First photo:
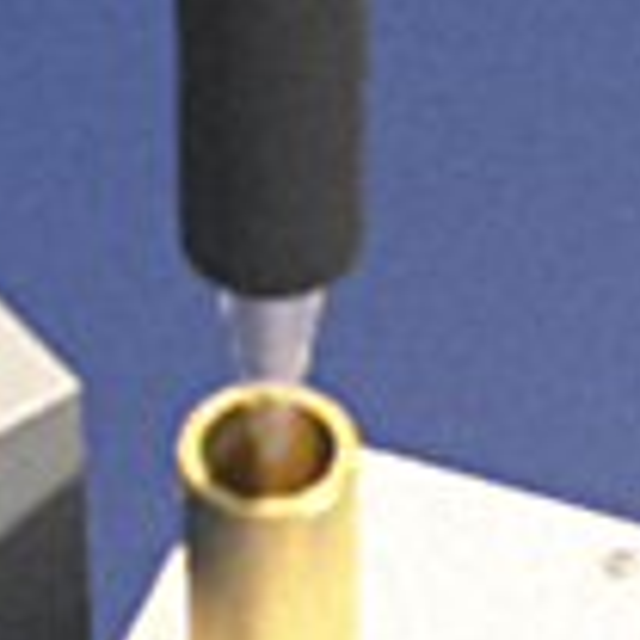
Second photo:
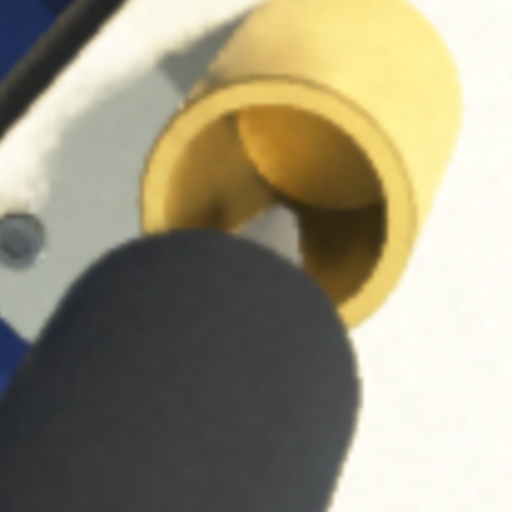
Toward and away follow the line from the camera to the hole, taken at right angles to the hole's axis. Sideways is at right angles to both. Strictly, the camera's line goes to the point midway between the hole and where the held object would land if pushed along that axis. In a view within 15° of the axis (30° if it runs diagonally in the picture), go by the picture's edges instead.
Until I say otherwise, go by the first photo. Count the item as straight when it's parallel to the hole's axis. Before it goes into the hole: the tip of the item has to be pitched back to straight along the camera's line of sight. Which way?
Toward the lens
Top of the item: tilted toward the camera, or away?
Toward
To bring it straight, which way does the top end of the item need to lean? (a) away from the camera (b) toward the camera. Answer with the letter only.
a
